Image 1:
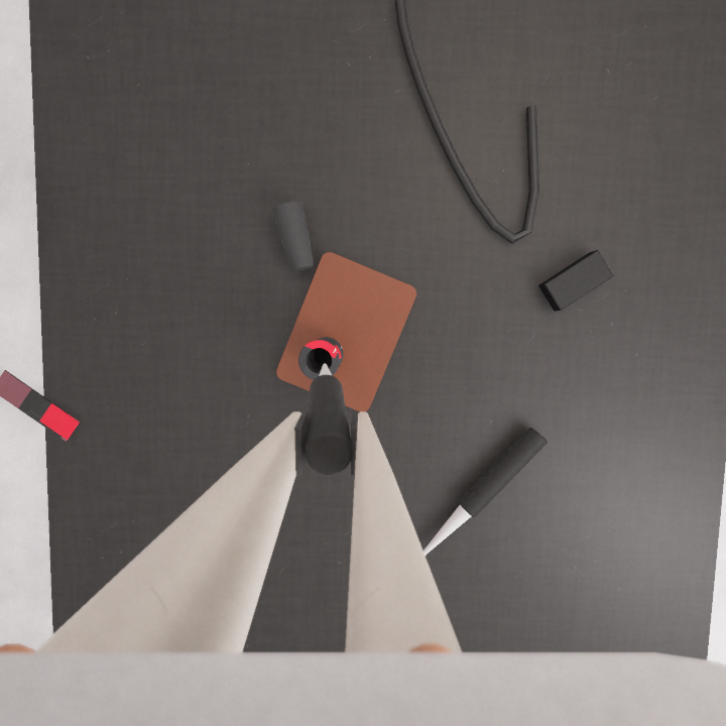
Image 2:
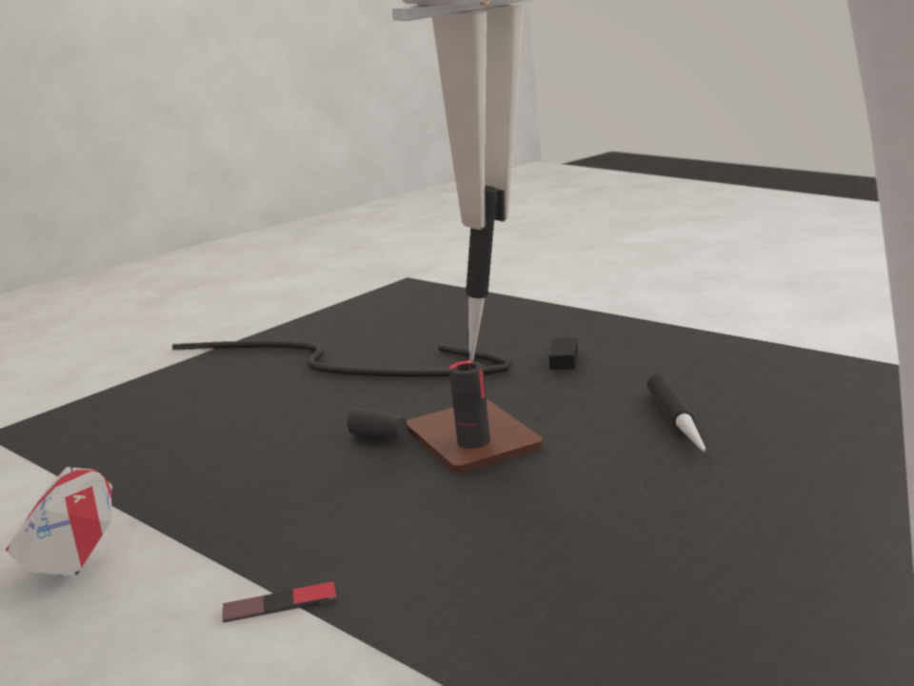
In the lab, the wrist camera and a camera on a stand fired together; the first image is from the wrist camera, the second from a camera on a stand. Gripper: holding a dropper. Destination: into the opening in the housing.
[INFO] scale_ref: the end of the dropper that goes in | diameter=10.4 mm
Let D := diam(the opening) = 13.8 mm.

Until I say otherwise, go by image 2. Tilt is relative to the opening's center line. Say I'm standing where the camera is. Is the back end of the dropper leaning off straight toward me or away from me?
Toward
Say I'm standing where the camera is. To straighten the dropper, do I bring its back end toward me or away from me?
Away
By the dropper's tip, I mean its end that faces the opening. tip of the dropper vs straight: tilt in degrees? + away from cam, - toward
+3°
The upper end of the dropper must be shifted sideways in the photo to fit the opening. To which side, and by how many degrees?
Left, 10°
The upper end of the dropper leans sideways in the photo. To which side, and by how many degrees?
Right, 10°
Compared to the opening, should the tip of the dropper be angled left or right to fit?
Right.
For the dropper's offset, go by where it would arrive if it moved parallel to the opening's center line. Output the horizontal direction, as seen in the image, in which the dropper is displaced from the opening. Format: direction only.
right
